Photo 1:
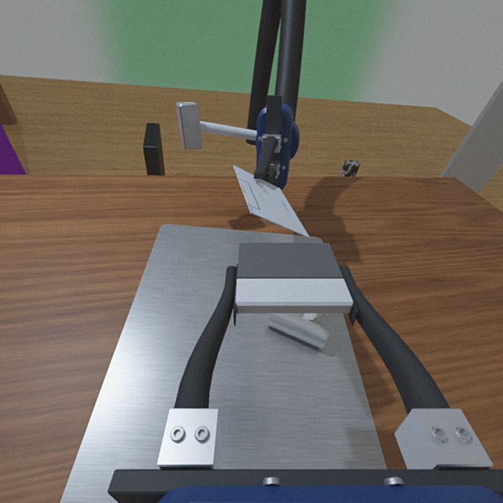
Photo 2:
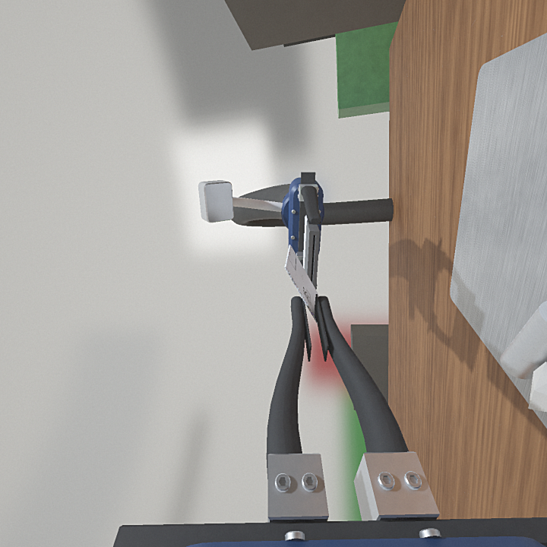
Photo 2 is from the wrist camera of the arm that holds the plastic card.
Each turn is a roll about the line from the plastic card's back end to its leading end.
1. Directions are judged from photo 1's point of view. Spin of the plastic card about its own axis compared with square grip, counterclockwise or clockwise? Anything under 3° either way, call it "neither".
clockwise
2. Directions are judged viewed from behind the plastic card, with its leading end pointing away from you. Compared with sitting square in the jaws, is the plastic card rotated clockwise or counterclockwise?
counterclockwise
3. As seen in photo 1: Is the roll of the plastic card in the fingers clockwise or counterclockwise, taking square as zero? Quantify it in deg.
clockwise, 29.7°
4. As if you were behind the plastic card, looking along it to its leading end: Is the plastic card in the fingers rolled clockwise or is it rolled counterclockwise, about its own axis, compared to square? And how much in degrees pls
counterclockwise, 29.7°
